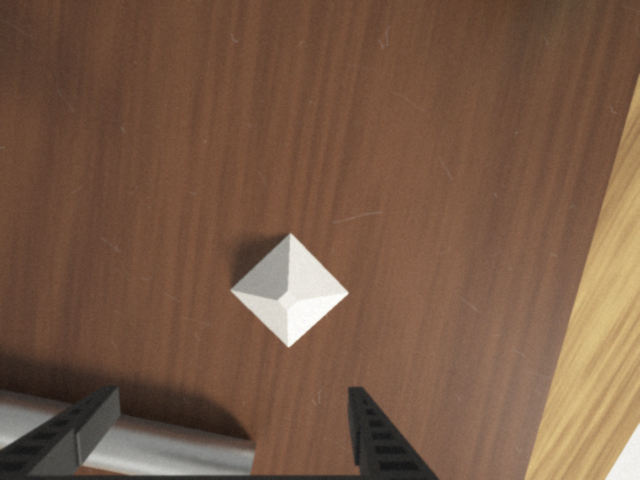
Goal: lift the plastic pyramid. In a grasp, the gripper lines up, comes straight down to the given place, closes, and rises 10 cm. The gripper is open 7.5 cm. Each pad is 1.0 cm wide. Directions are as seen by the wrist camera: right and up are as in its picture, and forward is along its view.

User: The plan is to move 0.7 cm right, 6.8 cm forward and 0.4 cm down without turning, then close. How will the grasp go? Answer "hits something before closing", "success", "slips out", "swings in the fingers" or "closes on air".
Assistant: closes on air
